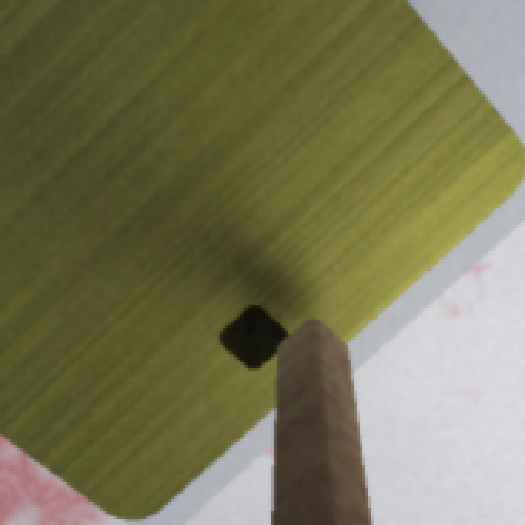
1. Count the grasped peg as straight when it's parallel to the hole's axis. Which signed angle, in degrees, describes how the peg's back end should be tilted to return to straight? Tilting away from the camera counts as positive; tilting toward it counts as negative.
-4°
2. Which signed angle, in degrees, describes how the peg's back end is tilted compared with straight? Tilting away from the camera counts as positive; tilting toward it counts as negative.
+4°
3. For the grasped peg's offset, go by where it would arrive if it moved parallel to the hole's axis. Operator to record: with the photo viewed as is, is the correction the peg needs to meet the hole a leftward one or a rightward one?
Leftward
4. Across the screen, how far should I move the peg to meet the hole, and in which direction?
8.0 mm to the left
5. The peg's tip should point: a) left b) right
a
